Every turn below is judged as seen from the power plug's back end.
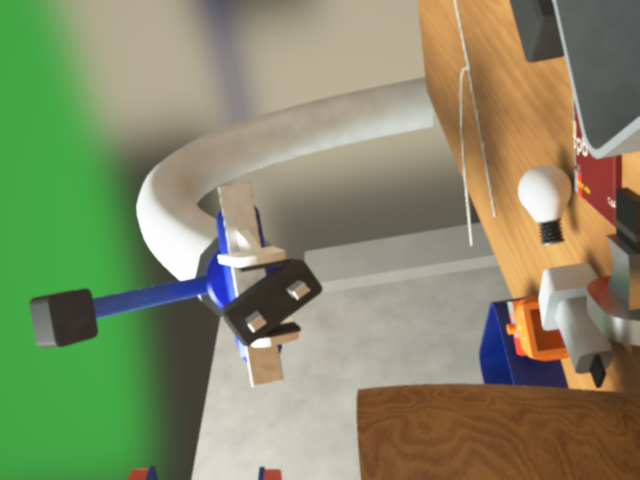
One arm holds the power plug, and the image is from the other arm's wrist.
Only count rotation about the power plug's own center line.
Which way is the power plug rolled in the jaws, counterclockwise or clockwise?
clockwise
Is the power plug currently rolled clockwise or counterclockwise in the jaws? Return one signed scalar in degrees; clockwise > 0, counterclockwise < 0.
26
